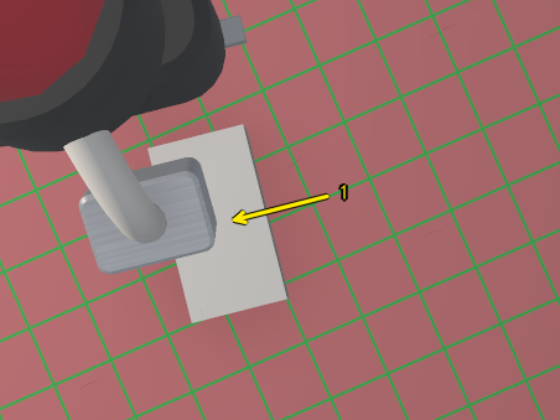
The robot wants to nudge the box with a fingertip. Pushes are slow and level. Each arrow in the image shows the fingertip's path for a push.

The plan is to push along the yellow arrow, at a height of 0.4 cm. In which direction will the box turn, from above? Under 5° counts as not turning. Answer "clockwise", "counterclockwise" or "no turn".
no turn
